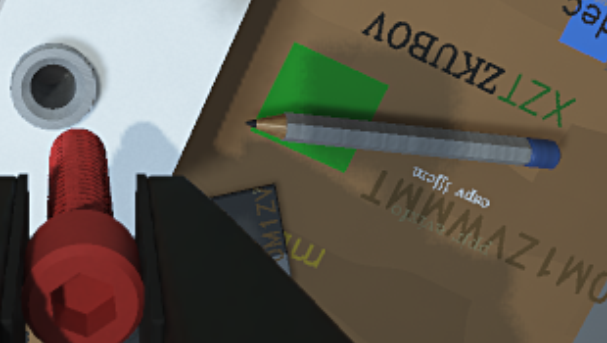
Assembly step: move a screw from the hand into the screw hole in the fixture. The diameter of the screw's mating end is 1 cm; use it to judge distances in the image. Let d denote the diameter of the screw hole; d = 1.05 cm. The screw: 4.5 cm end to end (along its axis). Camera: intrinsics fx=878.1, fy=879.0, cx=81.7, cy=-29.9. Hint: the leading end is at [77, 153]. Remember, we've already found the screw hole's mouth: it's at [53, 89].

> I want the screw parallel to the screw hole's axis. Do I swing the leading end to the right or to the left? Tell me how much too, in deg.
2° left
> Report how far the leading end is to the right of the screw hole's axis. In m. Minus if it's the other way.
0.0032
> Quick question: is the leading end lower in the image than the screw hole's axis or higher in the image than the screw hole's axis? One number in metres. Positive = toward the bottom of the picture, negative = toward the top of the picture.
-0.0001
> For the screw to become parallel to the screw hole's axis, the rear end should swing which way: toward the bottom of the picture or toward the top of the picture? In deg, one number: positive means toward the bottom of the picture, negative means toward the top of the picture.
-5
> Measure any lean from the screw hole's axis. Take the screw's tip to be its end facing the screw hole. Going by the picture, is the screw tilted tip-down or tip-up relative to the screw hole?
tip-up
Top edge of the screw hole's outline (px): [53, 66]
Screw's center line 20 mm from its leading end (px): [79, 208]
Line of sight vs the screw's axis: 24°
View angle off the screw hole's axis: 15°
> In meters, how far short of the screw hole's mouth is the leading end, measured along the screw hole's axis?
Can't tell exactly from nearly end-on: roughly 0.0310 to 0.0520 m. A side view would settle it.
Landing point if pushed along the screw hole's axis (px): [67, 88]
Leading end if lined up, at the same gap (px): [59, 154]
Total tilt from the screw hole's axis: 5°
